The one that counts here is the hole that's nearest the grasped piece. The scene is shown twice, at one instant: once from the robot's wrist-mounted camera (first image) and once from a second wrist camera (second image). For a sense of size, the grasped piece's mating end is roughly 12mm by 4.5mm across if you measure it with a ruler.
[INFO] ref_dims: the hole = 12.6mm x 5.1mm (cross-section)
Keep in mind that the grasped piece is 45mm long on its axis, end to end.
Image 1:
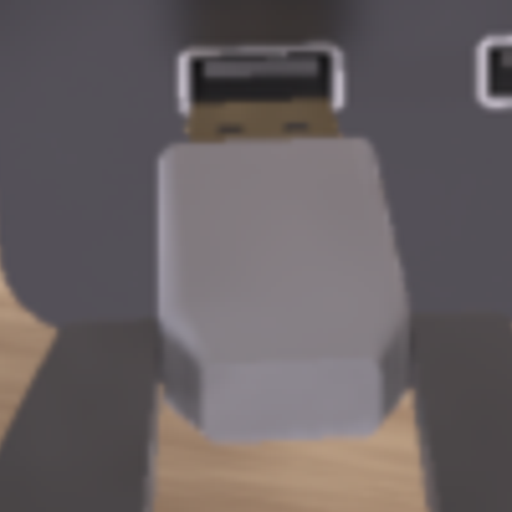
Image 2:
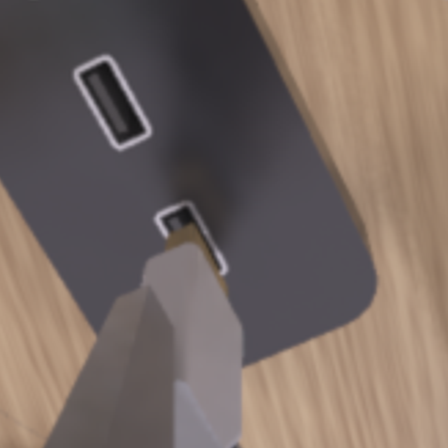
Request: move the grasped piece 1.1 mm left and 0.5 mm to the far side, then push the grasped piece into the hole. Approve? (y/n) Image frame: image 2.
Yes. It's already straight, so go ahead.
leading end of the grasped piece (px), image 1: (260, 126)
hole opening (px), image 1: (260, 81)
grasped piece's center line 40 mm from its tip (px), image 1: (287, 363)
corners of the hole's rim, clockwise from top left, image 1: (185, 56), (333, 50), (335, 105), (188, 111)
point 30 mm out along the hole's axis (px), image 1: (263, 235)
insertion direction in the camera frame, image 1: [0.00, -0.35, 0.94]
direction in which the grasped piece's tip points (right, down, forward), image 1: [-0.03, -0.34, 0.94]
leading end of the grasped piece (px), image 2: (197, 261)
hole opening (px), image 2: (191, 243)
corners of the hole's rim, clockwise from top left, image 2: (158, 217), (188, 203), (224, 270), (195, 282)
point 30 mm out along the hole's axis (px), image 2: (185, 343)
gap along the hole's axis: 7.0 mm
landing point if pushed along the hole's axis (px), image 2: (198, 241)
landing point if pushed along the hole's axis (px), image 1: (260, 94)
